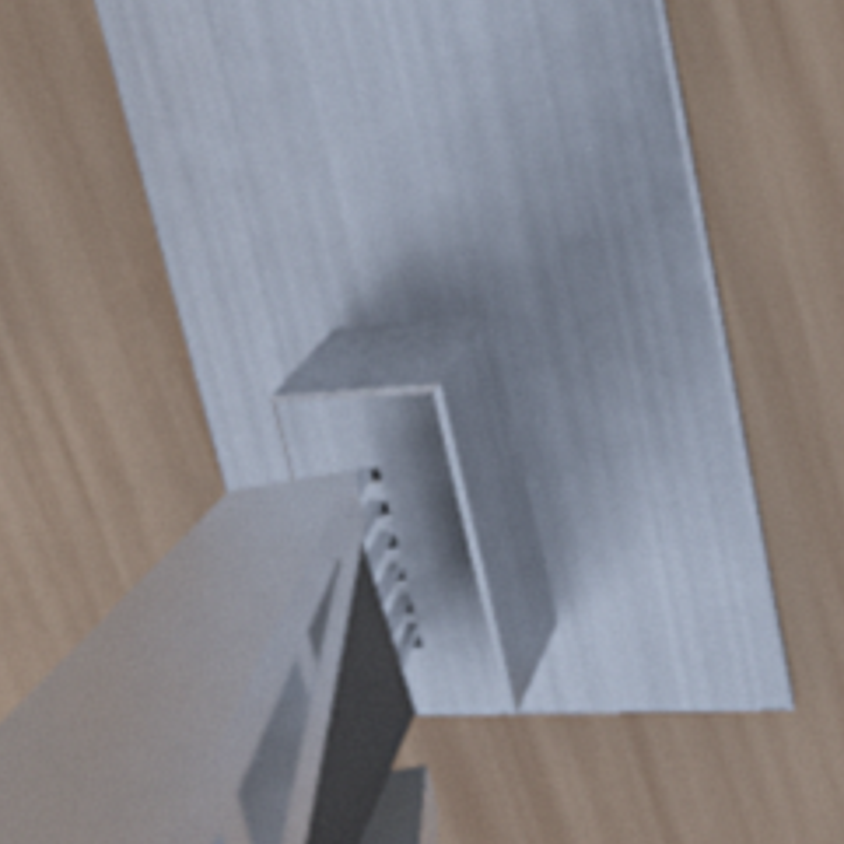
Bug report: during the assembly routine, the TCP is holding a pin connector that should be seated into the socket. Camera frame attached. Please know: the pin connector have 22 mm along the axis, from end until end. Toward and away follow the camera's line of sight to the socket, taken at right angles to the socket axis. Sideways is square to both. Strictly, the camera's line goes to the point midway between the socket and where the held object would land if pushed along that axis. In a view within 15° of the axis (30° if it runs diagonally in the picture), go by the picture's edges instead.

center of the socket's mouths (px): [392, 560]
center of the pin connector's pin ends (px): [390, 551]
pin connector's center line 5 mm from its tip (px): [364, 600]
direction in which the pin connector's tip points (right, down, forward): [0.21, -0.38, 0.90]
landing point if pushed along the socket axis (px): [394, 544]
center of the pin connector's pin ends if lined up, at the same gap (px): [388, 567]
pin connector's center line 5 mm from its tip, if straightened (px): [362, 593]

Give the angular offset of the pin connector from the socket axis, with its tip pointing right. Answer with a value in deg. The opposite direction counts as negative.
-4

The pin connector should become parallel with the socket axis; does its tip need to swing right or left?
right

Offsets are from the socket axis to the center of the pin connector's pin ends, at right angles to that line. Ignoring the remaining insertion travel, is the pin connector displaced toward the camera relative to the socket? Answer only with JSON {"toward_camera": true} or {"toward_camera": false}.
{"toward_camera": true}

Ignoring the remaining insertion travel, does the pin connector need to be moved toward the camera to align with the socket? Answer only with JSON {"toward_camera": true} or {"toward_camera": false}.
{"toward_camera": false}
